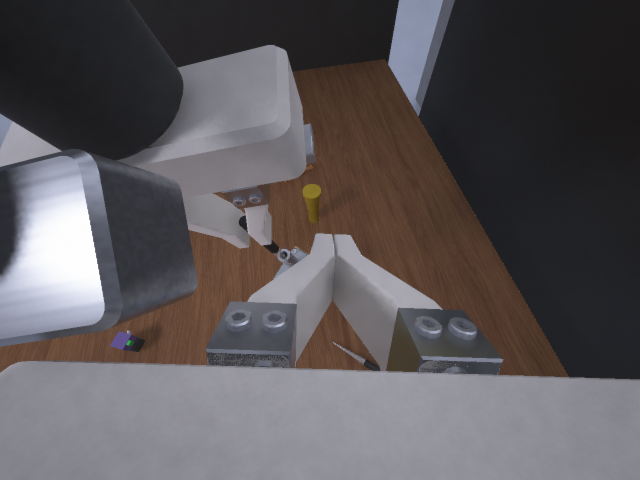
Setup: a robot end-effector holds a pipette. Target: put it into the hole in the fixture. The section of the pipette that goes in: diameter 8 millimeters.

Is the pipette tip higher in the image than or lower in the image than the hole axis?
lower
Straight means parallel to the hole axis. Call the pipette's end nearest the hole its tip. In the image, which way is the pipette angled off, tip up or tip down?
Tip down
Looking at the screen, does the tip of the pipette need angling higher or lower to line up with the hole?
Higher
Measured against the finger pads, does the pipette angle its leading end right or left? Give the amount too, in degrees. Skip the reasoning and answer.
0.0°
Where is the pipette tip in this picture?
[290, 263]
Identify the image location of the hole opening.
[283, 255]
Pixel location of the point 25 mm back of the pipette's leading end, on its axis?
[283, 257]
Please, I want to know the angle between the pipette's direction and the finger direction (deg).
0.0°
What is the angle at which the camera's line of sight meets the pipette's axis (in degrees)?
22.4°
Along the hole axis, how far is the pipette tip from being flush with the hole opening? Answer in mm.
Can't tell exactly from this far: about 0 to 8 mm. A closer look would help.
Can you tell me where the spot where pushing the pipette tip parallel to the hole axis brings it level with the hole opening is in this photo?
[290, 264]
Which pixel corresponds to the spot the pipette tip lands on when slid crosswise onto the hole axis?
[283, 254]
